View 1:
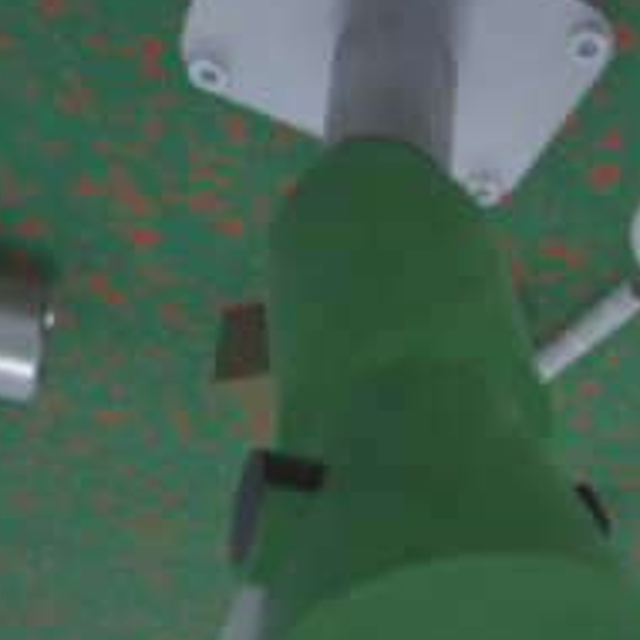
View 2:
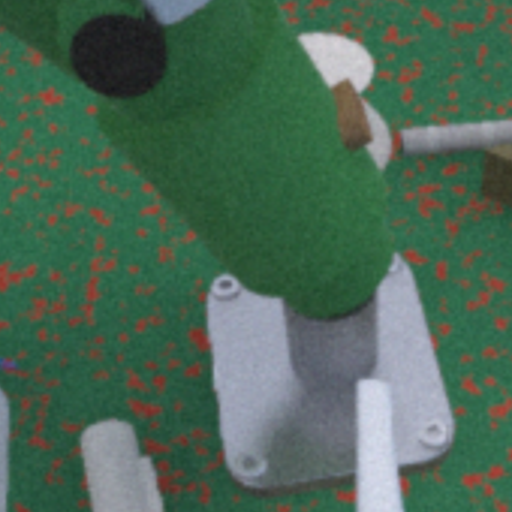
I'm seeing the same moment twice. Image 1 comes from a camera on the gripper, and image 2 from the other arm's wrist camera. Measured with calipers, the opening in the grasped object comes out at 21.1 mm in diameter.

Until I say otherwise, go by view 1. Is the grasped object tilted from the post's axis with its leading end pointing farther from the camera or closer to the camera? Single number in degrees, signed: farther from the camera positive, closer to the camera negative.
+22.6
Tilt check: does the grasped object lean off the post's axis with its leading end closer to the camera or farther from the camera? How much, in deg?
farther, 22.6°
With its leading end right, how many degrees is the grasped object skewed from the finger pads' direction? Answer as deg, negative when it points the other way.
-15.4
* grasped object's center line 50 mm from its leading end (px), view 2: x=206, y=91
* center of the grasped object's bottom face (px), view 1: x=375, y=216
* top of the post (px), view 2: x=328, y=283
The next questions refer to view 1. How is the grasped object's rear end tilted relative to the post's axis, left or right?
right
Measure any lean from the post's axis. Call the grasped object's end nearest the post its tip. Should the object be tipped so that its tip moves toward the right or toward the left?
Its tip should move toward the right.
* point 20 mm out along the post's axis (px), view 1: x=375, y=284
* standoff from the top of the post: 5.3 mm
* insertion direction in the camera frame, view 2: [0.03, 0.54, 0.84]
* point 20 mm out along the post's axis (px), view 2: x=323, y=214
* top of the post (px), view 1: x=385, y=183
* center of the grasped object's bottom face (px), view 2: x=338, y=265
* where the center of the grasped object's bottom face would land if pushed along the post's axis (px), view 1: x=378, y=190
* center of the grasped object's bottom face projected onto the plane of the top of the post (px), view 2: x=339, y=283
